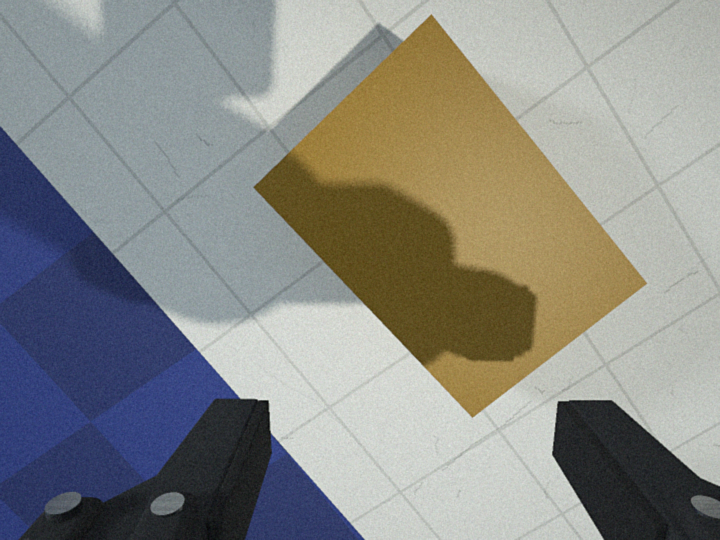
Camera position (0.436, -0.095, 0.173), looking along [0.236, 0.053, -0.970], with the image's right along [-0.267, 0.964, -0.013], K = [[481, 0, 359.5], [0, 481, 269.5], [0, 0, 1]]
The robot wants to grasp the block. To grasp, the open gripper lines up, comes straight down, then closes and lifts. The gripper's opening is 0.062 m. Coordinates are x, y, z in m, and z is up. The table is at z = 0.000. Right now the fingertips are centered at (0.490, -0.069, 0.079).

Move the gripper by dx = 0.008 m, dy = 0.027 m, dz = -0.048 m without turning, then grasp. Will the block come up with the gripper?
No
